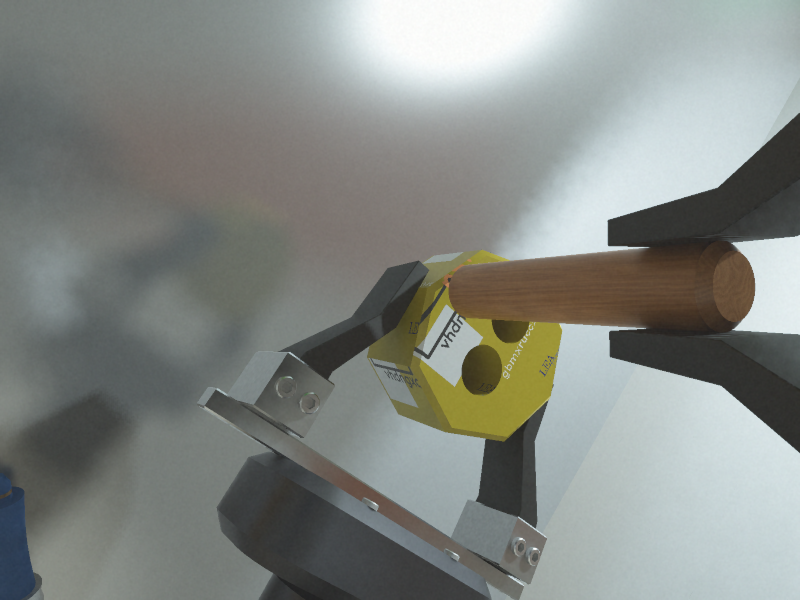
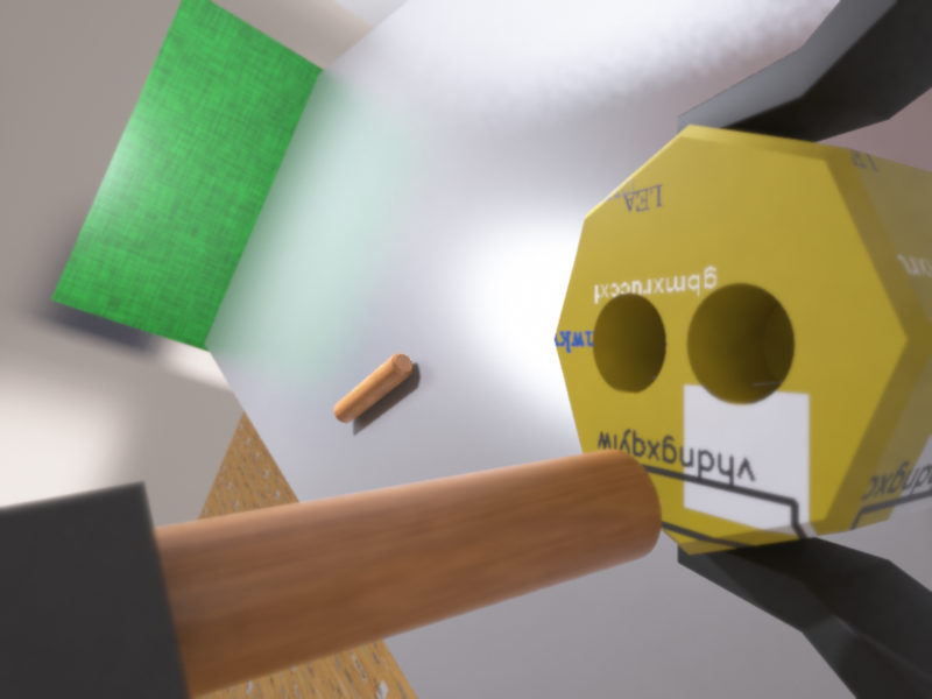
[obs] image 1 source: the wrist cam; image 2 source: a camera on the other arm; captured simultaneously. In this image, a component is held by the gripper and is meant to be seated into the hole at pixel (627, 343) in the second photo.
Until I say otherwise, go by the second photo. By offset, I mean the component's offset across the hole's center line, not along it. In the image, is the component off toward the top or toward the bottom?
Bottom
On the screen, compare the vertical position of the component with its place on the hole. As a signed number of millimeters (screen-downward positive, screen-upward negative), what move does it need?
-24.9 mm
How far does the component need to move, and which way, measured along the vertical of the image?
24.9 mm toward the top
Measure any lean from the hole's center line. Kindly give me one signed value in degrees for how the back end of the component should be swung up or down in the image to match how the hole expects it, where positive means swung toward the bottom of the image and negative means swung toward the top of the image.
-2°
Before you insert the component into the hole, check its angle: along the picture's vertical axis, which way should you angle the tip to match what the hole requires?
Down
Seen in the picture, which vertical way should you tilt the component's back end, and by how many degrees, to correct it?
Up, 2°
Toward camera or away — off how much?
2.3 mm toward the camera.
